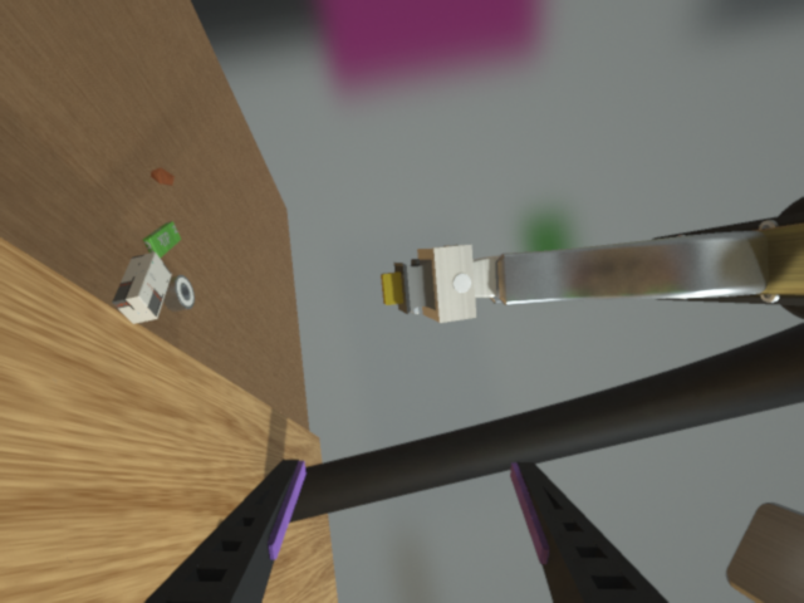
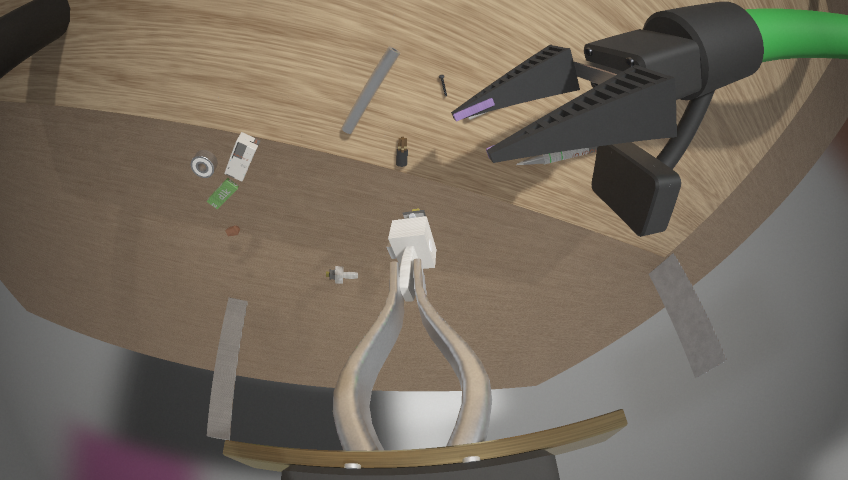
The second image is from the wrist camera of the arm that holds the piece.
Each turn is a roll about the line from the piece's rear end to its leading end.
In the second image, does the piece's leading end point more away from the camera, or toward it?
away
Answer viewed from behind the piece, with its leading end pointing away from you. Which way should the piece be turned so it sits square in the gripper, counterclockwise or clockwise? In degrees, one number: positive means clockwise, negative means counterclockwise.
6
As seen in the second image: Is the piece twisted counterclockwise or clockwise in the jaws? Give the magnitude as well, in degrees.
6° counterclockwise
